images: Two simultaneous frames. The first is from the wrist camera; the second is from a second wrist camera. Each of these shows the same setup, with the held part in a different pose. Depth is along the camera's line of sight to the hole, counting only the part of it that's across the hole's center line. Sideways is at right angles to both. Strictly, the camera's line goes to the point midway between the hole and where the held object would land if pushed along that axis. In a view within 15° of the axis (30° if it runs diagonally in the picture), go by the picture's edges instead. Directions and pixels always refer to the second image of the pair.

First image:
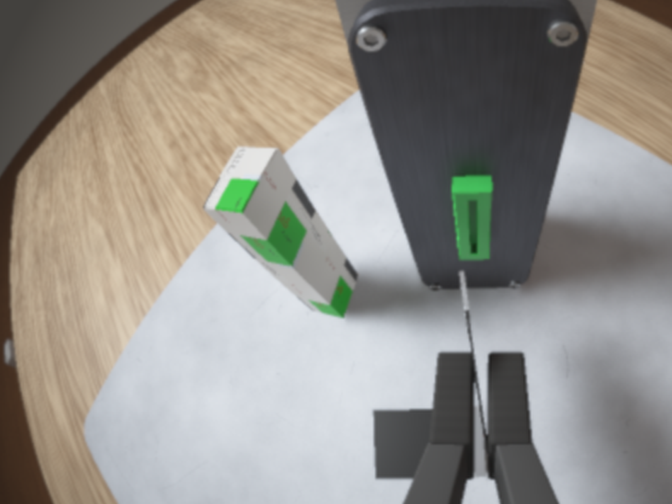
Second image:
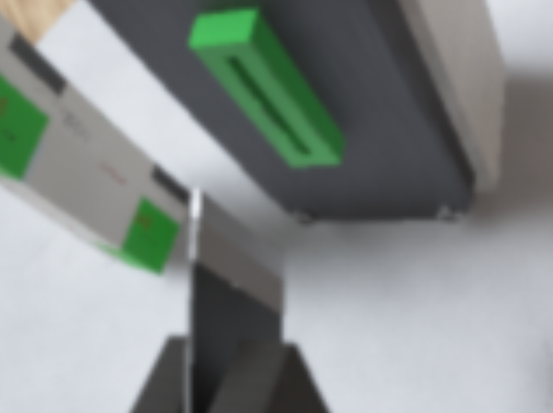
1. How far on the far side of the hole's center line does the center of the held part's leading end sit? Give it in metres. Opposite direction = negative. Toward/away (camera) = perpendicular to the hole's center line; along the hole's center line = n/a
+0.0047

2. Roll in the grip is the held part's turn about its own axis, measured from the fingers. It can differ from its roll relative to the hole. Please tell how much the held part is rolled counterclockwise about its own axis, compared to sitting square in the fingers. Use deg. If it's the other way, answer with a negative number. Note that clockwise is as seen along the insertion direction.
0

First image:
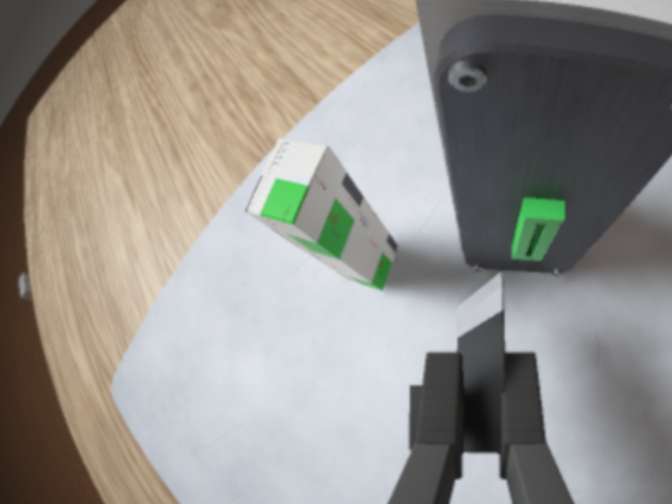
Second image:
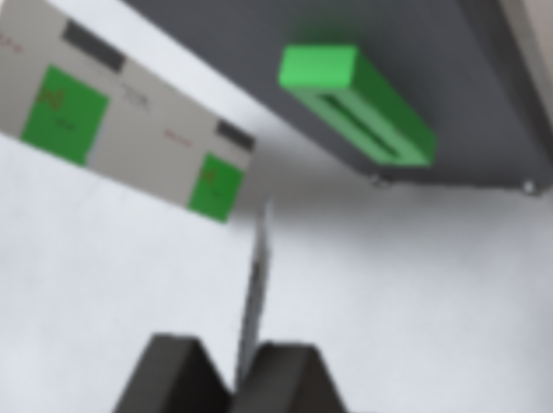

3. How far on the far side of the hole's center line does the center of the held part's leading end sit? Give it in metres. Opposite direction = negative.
+0.0092

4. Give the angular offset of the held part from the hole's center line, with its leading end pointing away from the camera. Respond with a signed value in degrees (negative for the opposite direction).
+12

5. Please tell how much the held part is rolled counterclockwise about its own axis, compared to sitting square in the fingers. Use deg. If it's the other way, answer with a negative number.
-26
